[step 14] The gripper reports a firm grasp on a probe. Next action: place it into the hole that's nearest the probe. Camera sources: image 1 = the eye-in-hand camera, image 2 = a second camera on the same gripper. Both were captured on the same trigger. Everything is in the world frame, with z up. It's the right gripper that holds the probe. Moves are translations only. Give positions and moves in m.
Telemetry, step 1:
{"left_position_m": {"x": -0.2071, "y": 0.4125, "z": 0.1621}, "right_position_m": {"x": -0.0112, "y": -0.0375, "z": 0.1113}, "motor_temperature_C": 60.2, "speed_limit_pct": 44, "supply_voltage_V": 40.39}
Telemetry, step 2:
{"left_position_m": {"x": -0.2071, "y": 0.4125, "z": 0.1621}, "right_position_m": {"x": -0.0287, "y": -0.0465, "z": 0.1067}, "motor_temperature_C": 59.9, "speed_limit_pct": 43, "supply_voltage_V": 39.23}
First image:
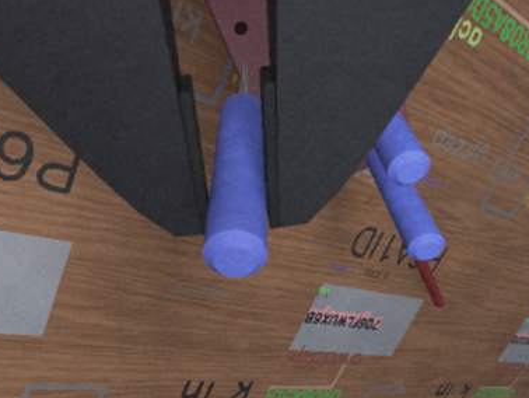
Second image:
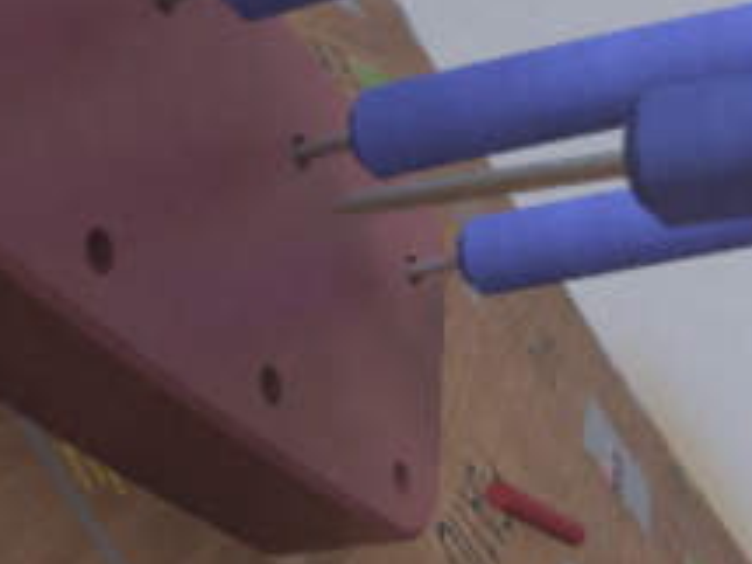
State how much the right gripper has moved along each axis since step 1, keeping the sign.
{"x": -0.0175, "y": -0.0090, "z": -0.0046}
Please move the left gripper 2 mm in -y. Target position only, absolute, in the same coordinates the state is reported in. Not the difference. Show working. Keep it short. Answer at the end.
Now at {"x": -0.2071, "y": 0.4125, "z": 0.1621}
Move by {"x": 0.0000, "y": -0.0020, "z": 0.0000}
x: -0.2071 + 0.0000 = -0.2071
y: 0.4125 - 0.0020 = 0.4105
z: 0.1621 + 0.0000 = 0.1621
Answer: {"x": -0.2071, "y": 0.4105, "z": 0.1621}
